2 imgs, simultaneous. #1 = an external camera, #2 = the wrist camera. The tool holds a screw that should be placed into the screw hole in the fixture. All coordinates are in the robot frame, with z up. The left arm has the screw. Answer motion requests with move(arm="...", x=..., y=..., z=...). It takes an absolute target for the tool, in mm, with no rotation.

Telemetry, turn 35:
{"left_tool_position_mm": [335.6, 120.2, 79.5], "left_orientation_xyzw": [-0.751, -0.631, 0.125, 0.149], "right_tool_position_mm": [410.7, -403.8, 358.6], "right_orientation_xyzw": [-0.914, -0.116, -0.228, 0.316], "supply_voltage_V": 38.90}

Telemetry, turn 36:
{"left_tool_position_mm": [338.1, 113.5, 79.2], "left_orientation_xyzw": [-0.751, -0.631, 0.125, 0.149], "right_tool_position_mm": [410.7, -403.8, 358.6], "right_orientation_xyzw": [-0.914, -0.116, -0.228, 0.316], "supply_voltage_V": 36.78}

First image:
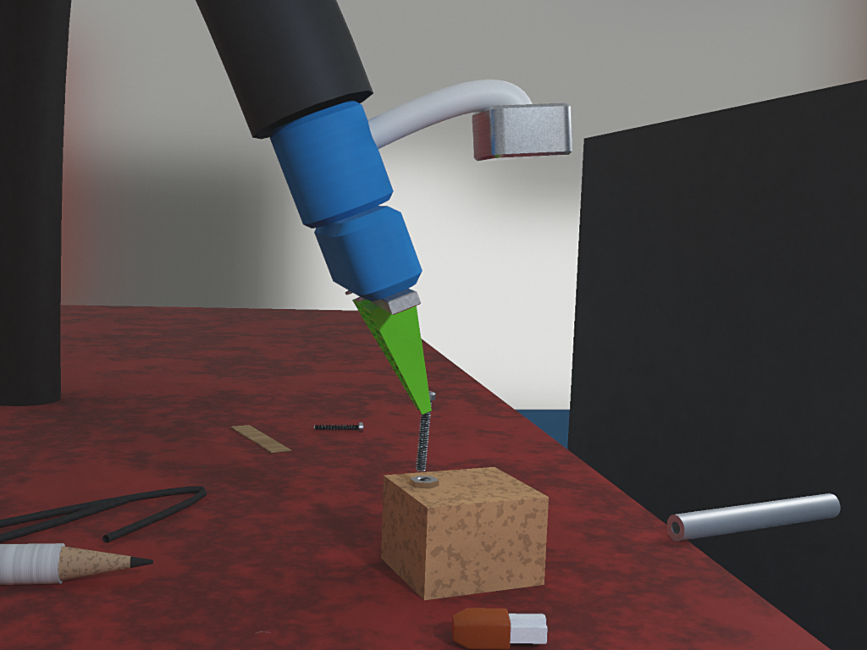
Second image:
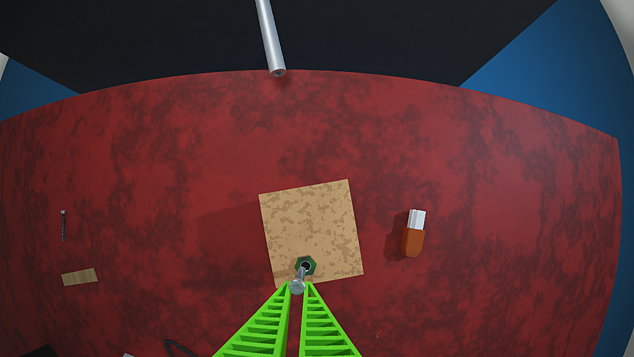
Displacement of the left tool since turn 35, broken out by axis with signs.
[2.5, -6.7, -0.3]
